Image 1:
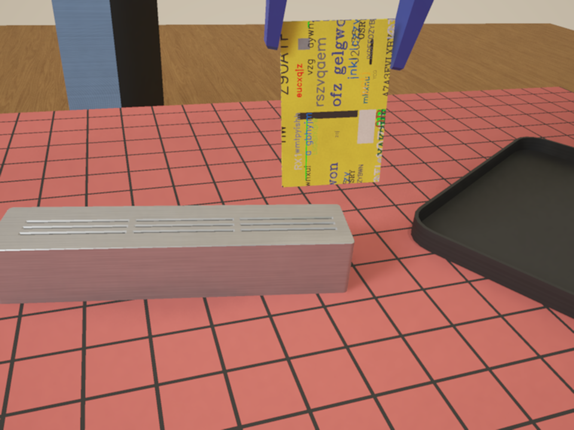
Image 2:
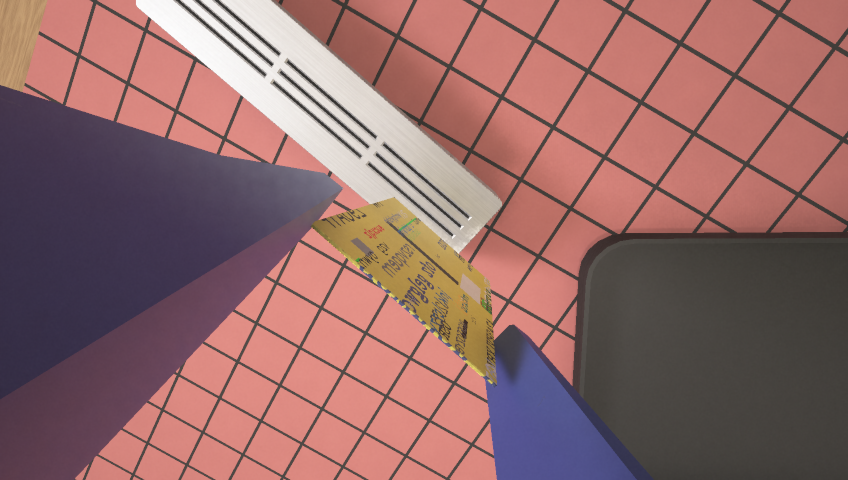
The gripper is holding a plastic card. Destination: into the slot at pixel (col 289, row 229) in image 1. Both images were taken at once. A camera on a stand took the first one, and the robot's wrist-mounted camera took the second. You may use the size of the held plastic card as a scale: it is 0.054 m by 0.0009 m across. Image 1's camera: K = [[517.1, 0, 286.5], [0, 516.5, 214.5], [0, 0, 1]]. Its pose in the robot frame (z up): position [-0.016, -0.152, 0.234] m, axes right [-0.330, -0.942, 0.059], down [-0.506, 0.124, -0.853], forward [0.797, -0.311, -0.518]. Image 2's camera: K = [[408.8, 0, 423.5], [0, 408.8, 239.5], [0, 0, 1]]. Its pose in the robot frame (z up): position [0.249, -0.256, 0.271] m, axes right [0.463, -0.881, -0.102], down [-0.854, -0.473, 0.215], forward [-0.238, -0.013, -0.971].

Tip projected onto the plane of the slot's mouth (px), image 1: (325, 228)
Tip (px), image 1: (330, 184)
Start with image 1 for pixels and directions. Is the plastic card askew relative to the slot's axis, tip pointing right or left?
Right
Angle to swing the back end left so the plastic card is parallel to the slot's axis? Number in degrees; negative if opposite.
-3.5
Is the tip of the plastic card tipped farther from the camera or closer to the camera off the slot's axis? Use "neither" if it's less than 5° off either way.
neither
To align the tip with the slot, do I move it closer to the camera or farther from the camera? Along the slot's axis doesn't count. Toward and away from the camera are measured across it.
Closer
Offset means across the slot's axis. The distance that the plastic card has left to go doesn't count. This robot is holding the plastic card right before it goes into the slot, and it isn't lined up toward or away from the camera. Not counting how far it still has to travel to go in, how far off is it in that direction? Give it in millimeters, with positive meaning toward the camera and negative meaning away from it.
-5.1 mm
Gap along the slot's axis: 28.6 mm
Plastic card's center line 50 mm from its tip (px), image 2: (425, 267)
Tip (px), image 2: (441, 239)
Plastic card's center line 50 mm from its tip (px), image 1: (334, 95)
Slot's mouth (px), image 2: (410, 200)
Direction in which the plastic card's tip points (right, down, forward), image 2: [0.14, -0.17, 0.98]
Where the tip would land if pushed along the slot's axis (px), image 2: (444, 227)
